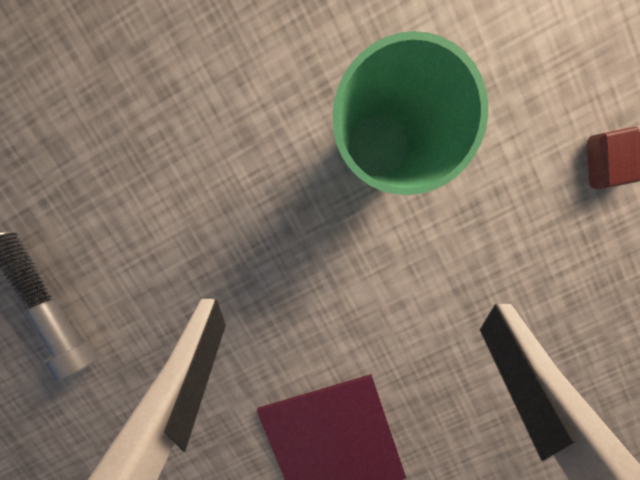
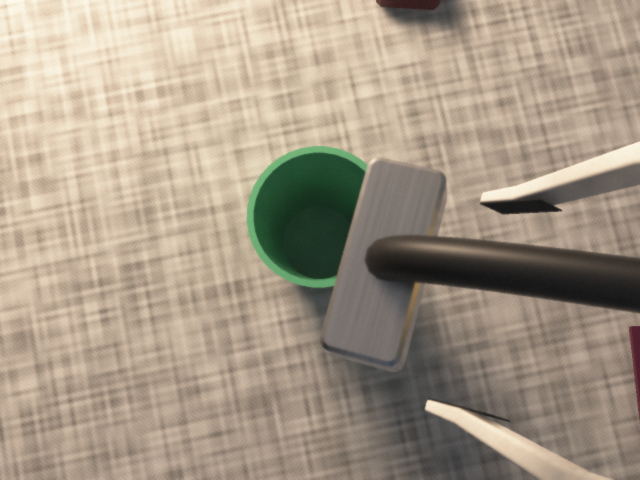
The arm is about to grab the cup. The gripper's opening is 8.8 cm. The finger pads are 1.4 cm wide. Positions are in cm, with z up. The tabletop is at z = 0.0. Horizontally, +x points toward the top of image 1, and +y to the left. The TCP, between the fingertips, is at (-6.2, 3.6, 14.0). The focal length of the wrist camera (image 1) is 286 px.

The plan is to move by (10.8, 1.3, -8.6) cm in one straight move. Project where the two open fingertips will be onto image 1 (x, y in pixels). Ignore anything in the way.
(243, 73) and (397, 74)

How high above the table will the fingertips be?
5.5 cm

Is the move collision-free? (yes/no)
no

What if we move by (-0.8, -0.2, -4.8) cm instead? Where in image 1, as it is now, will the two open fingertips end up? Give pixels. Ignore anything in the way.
(259, 288) and (435, 291)

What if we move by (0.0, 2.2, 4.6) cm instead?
(6, 417) and (506, 428)
